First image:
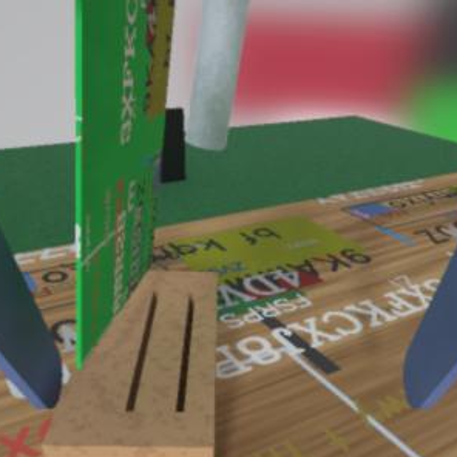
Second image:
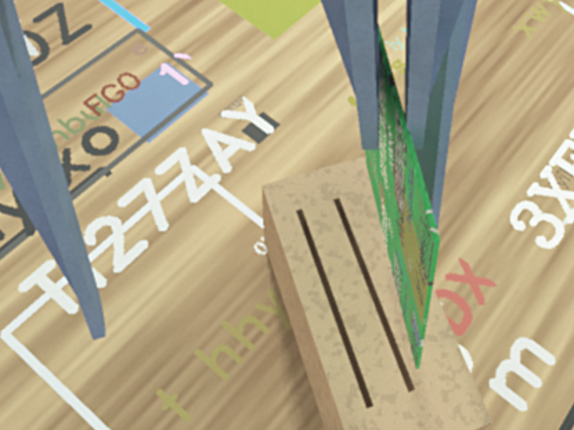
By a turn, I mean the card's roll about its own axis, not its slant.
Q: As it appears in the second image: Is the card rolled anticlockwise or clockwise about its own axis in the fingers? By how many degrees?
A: 13° anticlockwise
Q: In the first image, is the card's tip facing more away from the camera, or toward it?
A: away
